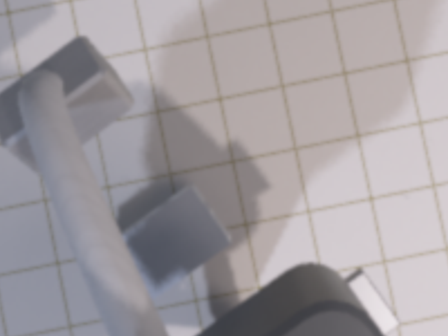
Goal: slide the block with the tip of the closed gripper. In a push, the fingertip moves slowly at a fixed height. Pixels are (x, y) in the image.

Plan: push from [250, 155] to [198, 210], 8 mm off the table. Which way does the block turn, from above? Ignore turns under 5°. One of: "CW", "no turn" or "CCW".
no turn
